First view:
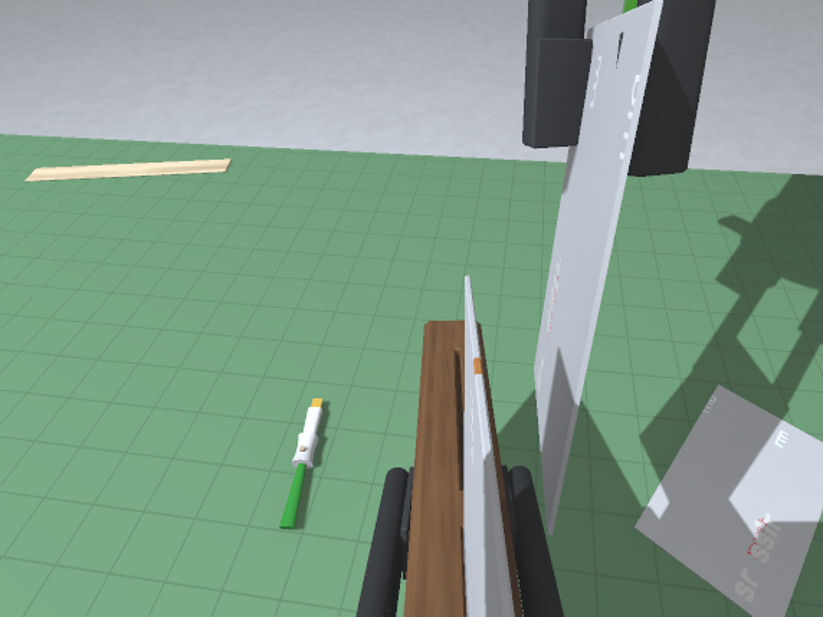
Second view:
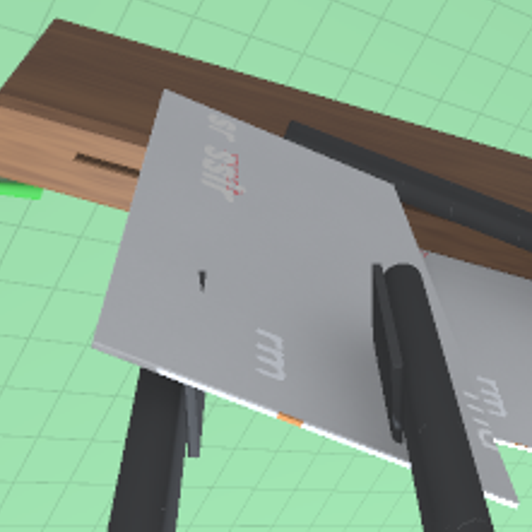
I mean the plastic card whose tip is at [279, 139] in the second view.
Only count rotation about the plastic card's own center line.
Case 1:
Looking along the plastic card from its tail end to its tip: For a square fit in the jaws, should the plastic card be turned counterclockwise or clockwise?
Counterclockwise

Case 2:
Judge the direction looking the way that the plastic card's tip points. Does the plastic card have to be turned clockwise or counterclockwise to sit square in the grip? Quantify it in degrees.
27° counterclockwise

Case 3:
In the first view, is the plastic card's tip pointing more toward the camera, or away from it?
Away

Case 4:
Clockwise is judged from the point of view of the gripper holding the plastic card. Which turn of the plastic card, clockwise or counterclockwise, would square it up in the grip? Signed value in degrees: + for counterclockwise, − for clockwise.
27
